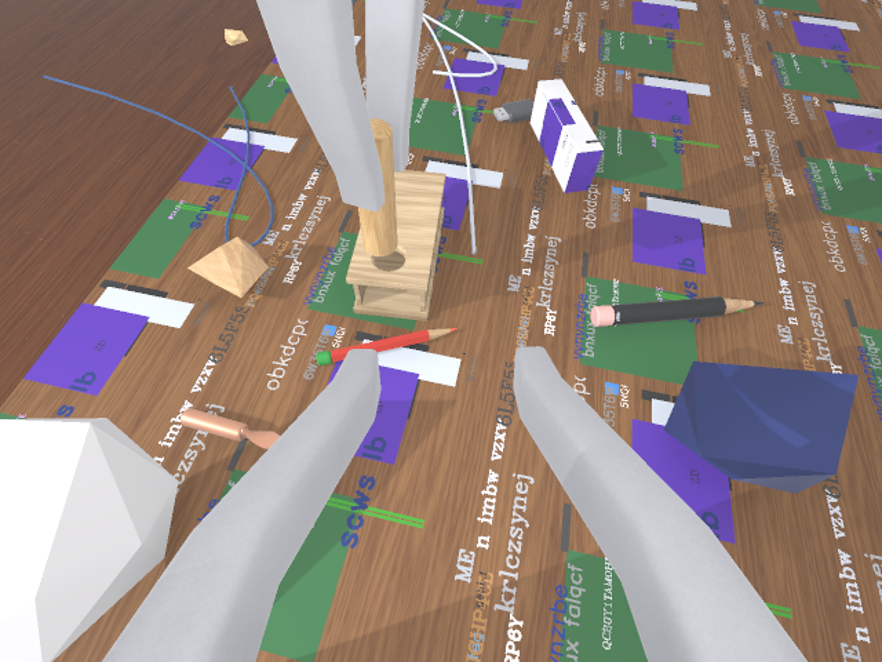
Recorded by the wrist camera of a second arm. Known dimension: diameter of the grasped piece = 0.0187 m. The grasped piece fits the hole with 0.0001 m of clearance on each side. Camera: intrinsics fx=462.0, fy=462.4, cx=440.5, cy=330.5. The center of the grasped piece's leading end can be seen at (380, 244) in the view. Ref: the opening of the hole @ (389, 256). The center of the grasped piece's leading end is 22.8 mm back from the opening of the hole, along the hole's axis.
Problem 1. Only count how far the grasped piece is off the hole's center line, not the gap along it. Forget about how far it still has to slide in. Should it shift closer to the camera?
No
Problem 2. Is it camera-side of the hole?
Yes.
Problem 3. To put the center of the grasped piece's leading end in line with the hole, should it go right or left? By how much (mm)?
right, 4 mm
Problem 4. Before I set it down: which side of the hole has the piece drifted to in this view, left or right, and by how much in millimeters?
Left, 4 millimeters
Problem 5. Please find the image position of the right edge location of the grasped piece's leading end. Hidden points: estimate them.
(397, 242)
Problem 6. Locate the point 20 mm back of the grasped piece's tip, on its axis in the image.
(377, 215)
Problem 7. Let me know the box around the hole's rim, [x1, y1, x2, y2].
[373, 245, 405, 269]
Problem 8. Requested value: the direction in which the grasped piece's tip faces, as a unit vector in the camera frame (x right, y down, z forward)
[-0.04, 0.57, 0.82]
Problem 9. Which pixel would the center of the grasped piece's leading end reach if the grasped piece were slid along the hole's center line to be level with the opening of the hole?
(383, 271)
